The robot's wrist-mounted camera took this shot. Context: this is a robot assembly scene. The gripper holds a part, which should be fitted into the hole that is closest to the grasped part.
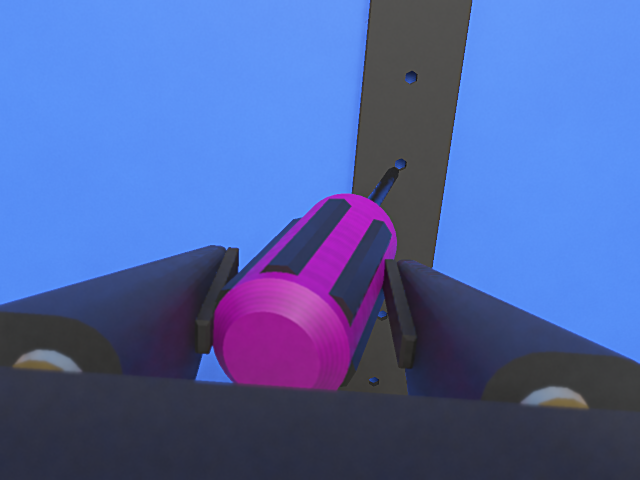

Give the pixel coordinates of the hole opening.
(400, 164)

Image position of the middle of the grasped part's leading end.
(393, 172)

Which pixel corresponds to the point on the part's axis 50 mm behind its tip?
(356, 228)

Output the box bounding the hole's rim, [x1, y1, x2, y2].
[394, 158, 406, 170]

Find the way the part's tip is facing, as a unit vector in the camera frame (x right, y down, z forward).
[0.26, -0.32, 0.91]

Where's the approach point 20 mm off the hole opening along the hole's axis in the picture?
(408, 180)

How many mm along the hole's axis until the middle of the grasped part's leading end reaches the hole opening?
Unclear from nearly end-on: about 14 to 34 mm. A side view would help.

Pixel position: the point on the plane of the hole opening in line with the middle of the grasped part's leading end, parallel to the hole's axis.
(386, 156)

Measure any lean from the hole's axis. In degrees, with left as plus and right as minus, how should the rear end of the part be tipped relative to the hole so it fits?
-14°

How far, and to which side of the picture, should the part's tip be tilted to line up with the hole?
14° to the left

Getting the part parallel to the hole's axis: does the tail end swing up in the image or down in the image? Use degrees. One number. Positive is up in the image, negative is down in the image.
0

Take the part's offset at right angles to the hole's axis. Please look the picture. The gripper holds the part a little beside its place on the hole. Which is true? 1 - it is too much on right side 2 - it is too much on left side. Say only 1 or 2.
2

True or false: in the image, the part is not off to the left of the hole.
False

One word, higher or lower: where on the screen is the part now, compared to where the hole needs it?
higher
